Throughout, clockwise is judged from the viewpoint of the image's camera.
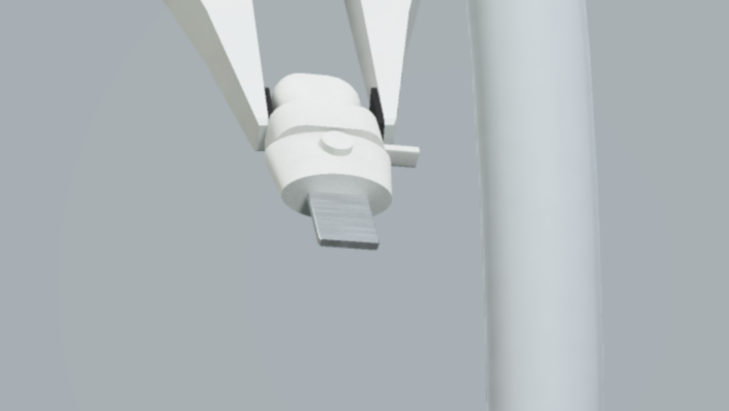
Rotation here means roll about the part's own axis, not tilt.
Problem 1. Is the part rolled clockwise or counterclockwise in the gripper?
clockwise

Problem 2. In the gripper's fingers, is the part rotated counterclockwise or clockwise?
clockwise
